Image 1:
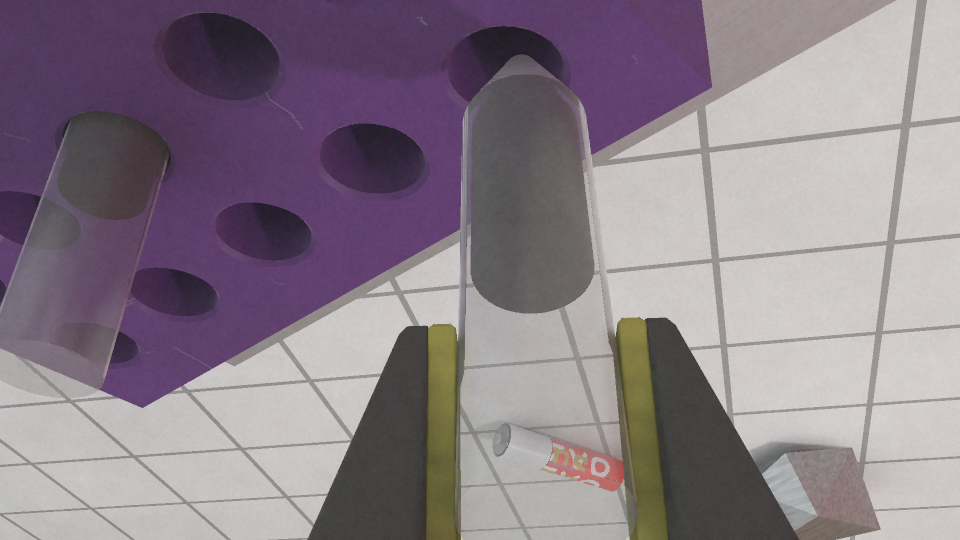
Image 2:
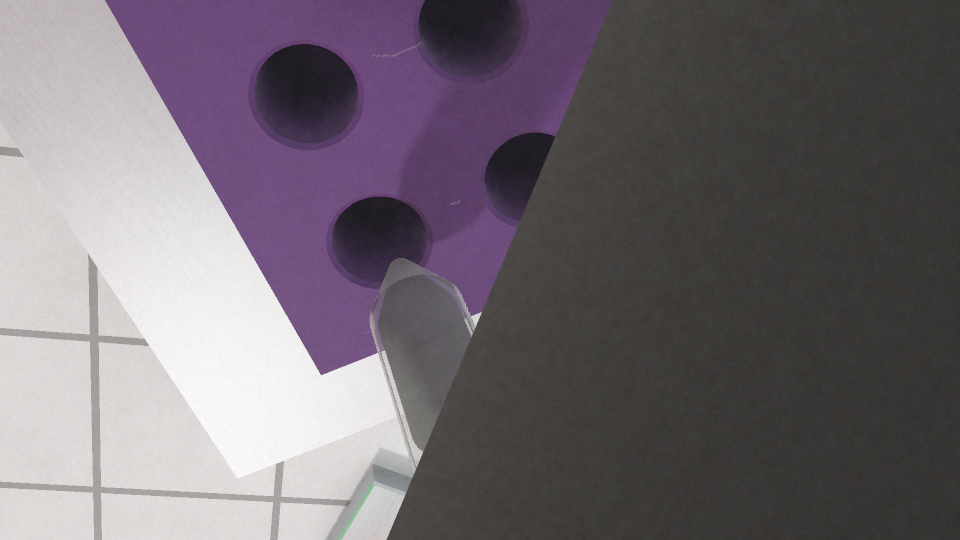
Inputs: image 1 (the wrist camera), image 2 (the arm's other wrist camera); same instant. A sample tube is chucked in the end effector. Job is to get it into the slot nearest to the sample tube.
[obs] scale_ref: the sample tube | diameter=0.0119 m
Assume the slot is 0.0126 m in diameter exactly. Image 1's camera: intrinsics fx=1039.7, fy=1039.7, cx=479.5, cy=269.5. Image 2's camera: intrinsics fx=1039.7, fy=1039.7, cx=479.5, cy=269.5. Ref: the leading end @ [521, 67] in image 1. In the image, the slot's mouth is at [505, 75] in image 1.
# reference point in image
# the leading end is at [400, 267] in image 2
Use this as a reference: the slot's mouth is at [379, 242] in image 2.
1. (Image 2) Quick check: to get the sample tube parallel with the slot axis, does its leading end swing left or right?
Right
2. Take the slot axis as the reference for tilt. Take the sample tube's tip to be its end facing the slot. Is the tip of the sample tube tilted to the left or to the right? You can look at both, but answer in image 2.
The tip is tilted to the left.
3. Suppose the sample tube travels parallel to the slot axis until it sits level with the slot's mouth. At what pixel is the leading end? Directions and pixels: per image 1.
[521, 52]
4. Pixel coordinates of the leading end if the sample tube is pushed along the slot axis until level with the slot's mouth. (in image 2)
[399, 260]
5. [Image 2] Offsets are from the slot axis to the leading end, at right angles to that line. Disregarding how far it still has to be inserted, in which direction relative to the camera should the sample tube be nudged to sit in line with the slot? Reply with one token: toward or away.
toward
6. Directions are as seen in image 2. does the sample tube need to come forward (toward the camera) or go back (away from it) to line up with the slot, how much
forward, 2.7 mm
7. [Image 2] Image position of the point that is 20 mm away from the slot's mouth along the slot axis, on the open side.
[382, 319]
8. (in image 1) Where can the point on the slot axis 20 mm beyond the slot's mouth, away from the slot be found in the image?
[499, 222]
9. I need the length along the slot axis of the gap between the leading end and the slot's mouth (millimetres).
2.1 mm
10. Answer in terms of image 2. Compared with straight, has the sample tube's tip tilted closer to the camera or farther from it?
Closer to the camera.
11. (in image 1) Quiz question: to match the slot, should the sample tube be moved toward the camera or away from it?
Away from it
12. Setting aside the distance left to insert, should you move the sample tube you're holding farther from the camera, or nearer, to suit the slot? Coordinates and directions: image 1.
Farther
